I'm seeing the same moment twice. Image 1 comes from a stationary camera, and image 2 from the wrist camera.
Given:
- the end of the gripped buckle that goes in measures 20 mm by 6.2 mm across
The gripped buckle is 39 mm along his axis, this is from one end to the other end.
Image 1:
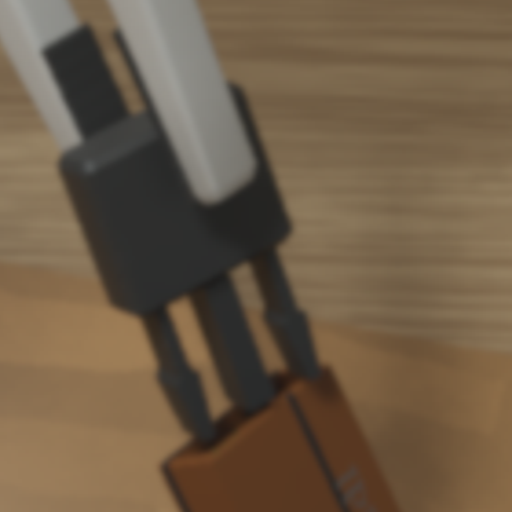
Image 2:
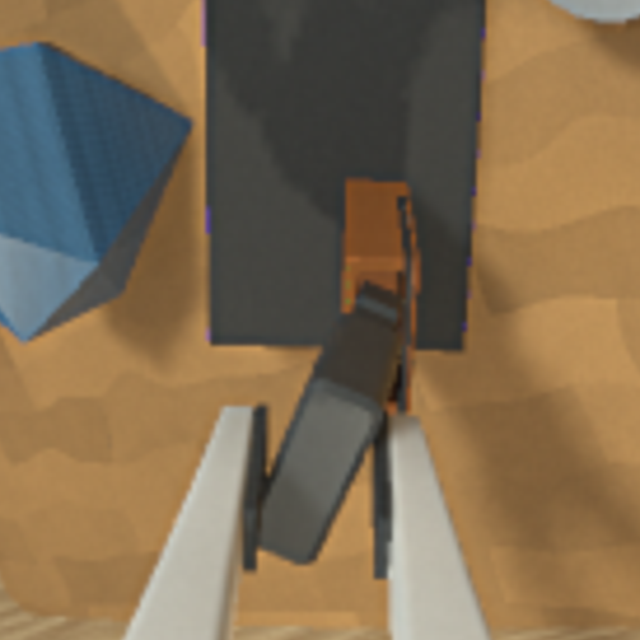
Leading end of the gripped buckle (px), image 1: (252, 402)
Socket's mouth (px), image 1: (243, 412)
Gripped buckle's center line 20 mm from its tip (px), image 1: (200, 261)
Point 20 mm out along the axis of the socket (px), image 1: (175, 272)
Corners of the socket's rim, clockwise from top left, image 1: (172, 457), (275, 373), (312, 368), (210, 453)
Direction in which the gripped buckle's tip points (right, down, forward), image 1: [0.32, 0.87, 0.37]
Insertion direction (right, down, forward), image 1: [0.42, 0.87, 0.25]
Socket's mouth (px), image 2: (378, 339)
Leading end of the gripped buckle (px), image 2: (361, 342)
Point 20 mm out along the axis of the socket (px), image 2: (381, 403)
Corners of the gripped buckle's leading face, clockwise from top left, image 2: (364, 279), (405, 296), (358, 403), (318, 386)
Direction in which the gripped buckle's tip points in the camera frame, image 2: [0.18, -0.41, 0.89]
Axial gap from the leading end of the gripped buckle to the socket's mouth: 1.3 mm
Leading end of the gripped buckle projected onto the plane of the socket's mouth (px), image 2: (361, 338)
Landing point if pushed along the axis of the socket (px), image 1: (256, 410)

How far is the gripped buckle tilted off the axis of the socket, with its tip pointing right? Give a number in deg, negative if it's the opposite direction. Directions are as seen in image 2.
8.8

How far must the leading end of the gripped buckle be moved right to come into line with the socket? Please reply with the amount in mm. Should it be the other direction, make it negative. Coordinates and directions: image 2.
2.4

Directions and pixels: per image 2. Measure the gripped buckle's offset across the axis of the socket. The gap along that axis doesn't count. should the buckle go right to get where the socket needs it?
yes

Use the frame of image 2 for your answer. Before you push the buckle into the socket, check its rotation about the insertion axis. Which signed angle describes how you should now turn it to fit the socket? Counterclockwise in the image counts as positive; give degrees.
+19.7°

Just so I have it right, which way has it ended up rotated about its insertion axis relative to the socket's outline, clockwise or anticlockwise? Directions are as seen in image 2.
Clockwise

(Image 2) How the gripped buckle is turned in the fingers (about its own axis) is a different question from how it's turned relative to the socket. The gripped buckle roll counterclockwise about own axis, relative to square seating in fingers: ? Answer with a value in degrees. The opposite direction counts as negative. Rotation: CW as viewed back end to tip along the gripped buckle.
-18.3

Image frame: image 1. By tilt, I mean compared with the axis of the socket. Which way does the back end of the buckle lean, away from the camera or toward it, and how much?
Toward the camera, 7.3 degrees.

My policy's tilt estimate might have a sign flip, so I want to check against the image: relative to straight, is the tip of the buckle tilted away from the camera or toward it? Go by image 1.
The tip is tilted away from the camera.
